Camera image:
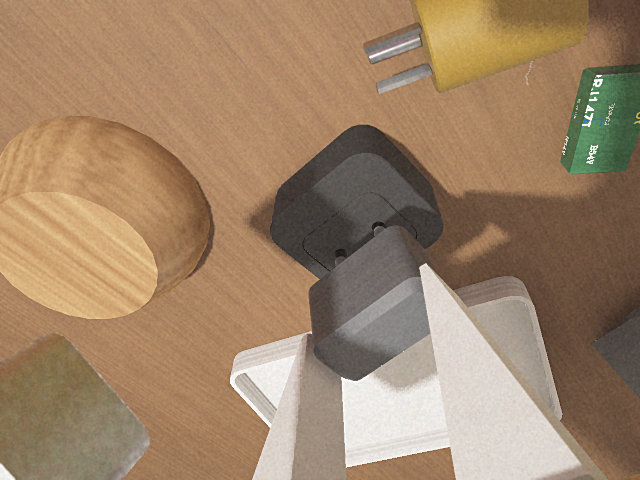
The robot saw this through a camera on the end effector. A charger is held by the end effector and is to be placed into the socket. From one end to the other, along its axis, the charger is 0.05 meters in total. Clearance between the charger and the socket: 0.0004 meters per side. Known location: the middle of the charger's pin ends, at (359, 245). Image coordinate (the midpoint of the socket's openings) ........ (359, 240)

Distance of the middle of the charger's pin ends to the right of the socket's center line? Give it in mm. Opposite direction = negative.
0.0
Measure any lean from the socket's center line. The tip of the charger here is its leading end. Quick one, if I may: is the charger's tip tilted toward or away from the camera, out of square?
Away
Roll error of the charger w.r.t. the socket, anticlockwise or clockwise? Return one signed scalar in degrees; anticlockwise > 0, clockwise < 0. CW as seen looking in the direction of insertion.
-2
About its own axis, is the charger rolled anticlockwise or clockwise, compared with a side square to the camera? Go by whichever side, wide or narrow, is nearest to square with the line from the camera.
anticlockwise
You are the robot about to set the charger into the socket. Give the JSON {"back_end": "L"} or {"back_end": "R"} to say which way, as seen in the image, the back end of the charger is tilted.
{"back_end": "R"}
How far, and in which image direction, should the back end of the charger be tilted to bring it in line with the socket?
7° to the left
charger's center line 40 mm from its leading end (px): (378, 316)
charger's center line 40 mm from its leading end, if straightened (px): (364, 325)
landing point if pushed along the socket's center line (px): (359, 240)
